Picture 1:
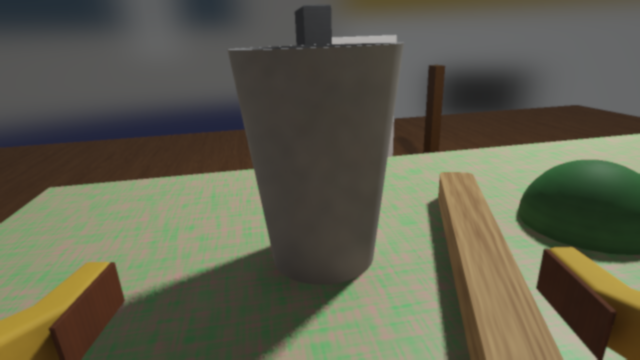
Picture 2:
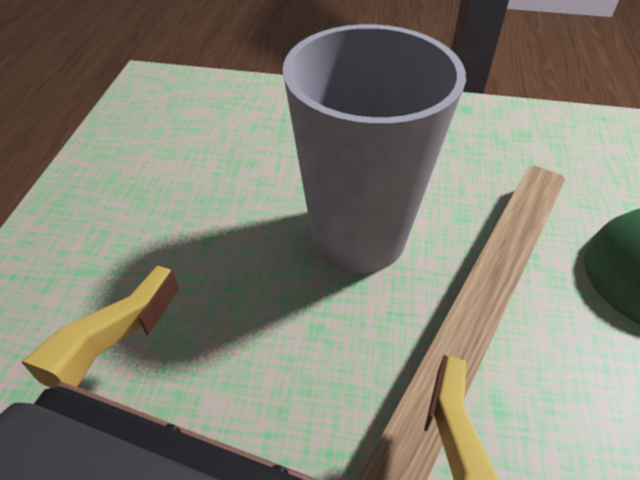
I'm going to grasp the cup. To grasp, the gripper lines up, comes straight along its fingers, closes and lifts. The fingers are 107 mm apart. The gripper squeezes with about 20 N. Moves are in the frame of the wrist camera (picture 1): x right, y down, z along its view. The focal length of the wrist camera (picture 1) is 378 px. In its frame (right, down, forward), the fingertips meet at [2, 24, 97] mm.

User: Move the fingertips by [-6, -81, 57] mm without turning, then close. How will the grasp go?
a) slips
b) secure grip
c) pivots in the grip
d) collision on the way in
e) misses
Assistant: b
